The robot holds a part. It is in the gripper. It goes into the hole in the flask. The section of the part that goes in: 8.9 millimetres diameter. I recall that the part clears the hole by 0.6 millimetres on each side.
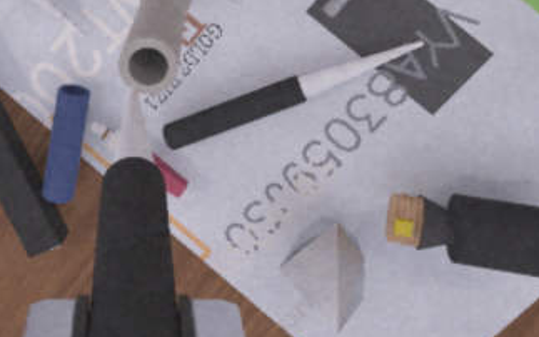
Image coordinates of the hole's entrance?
(148, 66)

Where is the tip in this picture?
(133, 88)

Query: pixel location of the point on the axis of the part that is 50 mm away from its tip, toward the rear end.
(133, 185)

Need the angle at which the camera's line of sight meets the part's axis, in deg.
20 degrees

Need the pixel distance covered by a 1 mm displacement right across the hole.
4.0

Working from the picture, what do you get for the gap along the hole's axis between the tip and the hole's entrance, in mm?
4 mm

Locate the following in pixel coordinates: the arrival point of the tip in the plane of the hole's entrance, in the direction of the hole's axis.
(135, 82)

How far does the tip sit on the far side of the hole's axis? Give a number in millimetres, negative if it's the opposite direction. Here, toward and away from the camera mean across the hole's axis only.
5

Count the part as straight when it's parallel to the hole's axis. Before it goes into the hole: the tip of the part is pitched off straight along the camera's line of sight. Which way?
Away from the lens

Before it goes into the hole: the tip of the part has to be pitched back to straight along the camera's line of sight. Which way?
Toward the lens

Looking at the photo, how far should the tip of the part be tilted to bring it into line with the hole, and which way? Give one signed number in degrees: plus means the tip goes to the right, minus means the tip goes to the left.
6°

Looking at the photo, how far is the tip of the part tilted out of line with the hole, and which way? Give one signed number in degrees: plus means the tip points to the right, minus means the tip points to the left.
-6°
